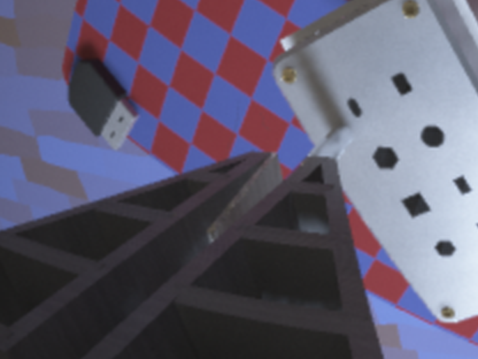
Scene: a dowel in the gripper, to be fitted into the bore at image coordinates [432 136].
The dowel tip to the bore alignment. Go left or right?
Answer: Right

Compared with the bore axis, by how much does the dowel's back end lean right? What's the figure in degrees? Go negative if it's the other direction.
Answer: 1

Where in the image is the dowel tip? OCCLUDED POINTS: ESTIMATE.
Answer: [342, 134]

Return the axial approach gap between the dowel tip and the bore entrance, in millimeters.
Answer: 0.3 mm

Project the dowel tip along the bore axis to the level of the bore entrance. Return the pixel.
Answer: [343, 134]

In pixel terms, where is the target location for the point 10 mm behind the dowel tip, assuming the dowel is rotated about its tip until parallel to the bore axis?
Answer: [329, 151]
